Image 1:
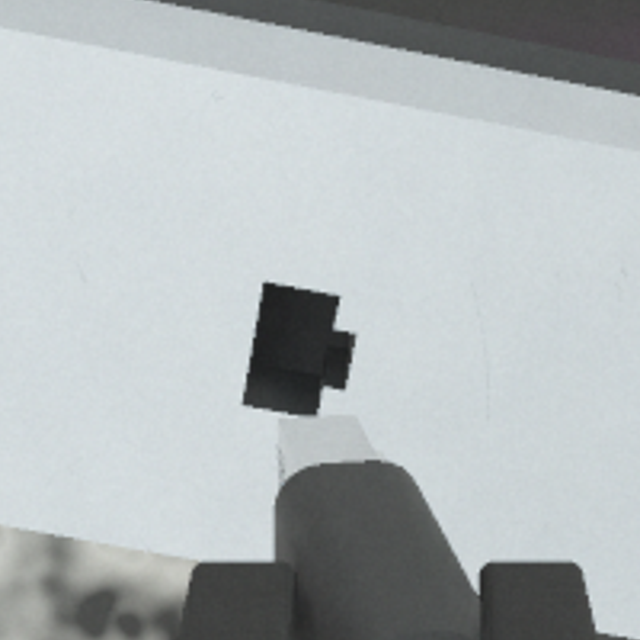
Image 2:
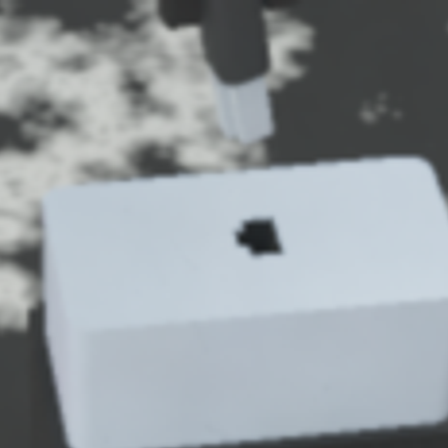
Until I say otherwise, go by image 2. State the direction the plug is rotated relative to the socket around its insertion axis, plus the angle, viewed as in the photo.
counterclockwise, 11°

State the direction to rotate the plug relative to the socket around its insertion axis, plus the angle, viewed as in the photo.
clockwise, 11°

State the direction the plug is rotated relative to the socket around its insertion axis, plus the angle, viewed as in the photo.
counterclockwise, 11°

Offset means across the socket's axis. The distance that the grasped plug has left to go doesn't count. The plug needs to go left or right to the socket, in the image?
Right

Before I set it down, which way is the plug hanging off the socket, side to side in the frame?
Left

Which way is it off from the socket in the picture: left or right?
Left

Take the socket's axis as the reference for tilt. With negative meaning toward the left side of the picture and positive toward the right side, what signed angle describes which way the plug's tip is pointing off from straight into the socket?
+11°

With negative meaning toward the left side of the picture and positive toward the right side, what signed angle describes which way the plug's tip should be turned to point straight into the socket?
-11°

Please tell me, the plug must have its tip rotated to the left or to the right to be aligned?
To the left.

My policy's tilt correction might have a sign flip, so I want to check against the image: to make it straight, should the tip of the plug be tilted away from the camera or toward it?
The tip should be tilted toward the camera.

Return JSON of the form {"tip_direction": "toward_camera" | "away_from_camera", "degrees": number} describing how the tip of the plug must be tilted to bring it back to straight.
{"tip_direction": "toward_camera", "degrees": 2}

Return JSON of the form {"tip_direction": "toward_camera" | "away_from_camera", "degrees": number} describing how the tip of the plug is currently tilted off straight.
{"tip_direction": "away_from_camera", "degrees": 2}

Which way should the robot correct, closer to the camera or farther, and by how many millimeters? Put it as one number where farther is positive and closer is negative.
-2.1 mm
